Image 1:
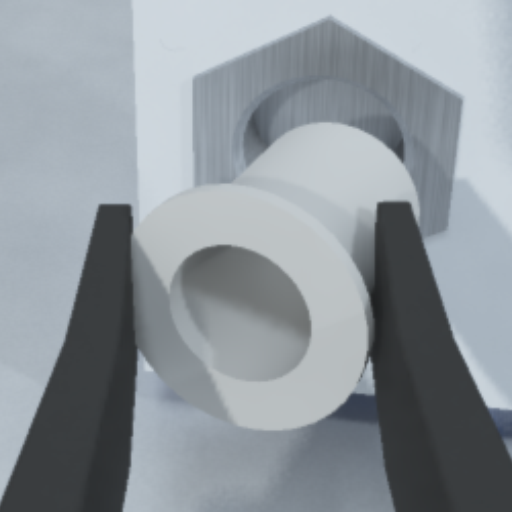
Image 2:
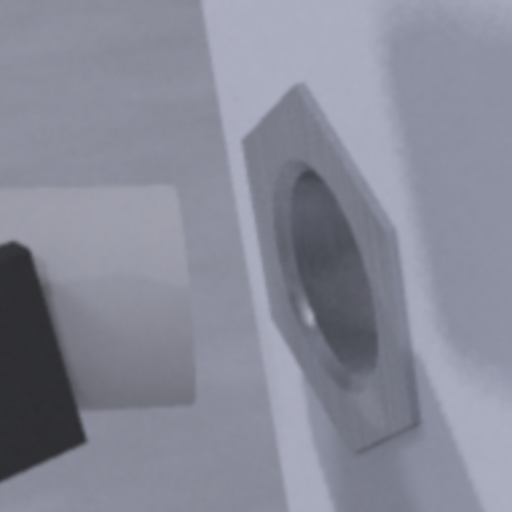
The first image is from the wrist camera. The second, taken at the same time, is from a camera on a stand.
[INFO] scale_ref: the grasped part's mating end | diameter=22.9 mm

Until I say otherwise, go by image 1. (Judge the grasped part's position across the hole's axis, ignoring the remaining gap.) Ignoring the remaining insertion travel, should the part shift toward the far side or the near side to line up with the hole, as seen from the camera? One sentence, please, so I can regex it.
It should shift toward the far side.

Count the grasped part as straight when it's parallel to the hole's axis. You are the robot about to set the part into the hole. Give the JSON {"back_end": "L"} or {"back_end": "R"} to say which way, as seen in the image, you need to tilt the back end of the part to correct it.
{"back_end": "R"}

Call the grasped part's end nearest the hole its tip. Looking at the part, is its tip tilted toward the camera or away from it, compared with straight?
away

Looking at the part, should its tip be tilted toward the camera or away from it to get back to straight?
toward

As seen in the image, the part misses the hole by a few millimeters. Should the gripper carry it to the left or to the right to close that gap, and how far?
To the left, 2.9 mm
